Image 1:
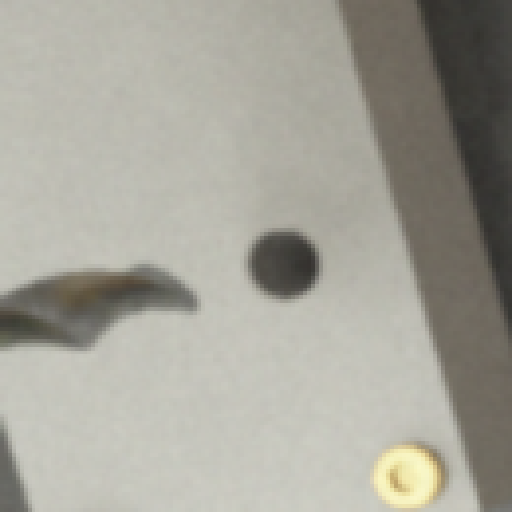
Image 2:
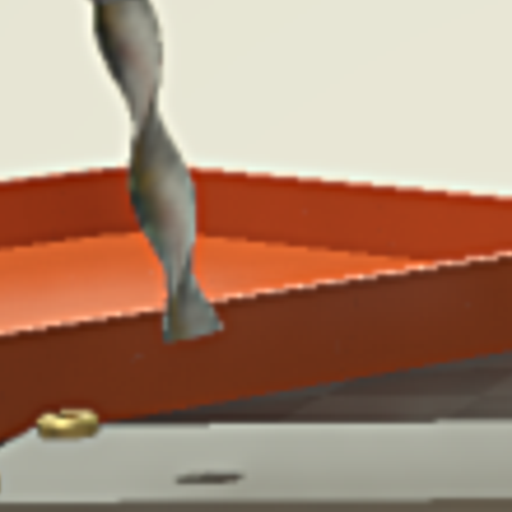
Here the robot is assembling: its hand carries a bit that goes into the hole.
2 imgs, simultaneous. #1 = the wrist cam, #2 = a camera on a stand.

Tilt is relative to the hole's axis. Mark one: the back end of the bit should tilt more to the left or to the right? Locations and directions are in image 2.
right
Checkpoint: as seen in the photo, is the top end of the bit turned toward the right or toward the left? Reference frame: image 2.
left
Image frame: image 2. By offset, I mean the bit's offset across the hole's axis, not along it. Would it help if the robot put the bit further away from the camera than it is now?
No
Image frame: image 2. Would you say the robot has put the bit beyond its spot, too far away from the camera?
Yes
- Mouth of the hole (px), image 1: x=282, y=264
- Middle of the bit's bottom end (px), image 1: x=166, y=289
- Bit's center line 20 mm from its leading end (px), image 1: x=17, y=326
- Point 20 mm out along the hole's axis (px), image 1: x=149, y=267
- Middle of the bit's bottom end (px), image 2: x=192, y=335
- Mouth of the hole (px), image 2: x=210, y=477
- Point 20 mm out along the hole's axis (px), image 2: x=196, y=289
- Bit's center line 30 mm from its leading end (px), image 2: x=131, y=52
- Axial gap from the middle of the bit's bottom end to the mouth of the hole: 14.8 mm
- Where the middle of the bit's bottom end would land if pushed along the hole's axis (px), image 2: x=203, y=473
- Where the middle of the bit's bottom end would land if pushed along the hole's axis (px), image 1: x=262, y=284
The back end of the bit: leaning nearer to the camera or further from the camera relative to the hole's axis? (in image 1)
Nearer
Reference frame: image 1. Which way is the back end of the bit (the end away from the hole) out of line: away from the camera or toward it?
Toward it
